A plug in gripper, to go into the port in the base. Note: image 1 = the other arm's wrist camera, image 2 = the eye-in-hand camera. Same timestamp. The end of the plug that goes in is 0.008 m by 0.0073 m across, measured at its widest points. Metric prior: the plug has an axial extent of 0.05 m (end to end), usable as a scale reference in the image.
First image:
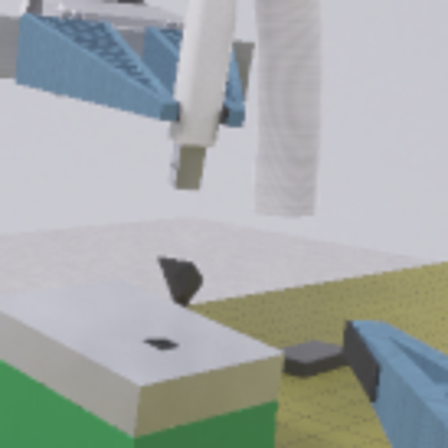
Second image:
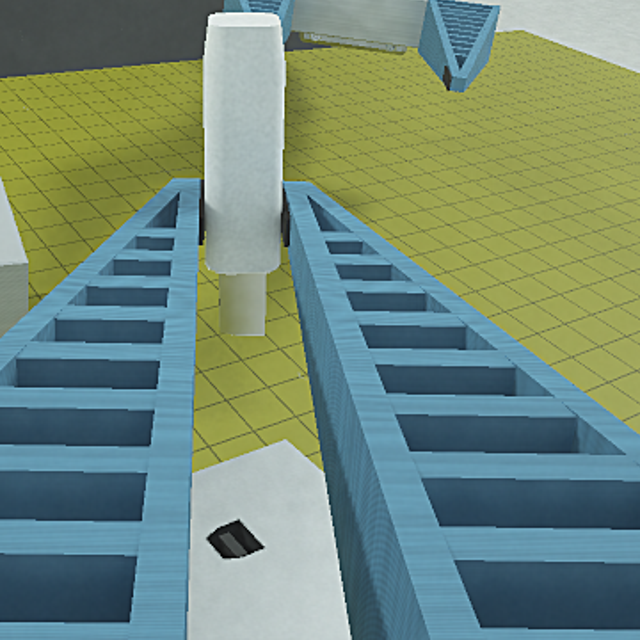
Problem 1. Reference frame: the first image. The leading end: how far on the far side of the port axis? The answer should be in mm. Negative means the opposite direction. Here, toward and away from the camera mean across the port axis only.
0.2
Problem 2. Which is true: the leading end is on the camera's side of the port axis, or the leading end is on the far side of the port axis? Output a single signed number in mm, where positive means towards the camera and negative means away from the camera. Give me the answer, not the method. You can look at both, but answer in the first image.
-0.2
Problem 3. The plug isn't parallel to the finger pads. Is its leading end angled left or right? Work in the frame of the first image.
left
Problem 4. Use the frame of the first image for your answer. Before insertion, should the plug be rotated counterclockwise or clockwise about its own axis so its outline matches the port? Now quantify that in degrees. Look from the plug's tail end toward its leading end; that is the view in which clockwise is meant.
counterclockwise, 31°
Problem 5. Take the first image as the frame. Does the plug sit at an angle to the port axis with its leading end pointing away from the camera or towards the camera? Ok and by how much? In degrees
towards, 2°
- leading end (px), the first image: [184, 187]
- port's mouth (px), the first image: [162, 343]
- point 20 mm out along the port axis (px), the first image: [171, 275]
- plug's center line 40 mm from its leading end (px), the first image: [208, 33]
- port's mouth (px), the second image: [233, 541]
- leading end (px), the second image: [241, 324]
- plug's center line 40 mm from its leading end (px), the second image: [243, 86]
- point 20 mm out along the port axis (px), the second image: [237, 449]
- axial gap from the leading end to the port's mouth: 44.6 mm
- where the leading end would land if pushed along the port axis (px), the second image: [232, 541]
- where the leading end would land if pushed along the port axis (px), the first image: [162, 343]
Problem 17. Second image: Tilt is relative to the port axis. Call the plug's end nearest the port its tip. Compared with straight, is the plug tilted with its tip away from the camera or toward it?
It's tilted with its tip away from the camera.
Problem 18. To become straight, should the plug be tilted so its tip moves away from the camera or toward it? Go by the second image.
It should be tilted so its tip moves toward the camera.
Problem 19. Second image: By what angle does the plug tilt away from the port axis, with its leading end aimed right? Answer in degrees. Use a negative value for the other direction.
2
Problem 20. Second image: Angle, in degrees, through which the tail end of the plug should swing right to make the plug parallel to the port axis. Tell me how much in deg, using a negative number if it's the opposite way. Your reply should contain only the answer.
2
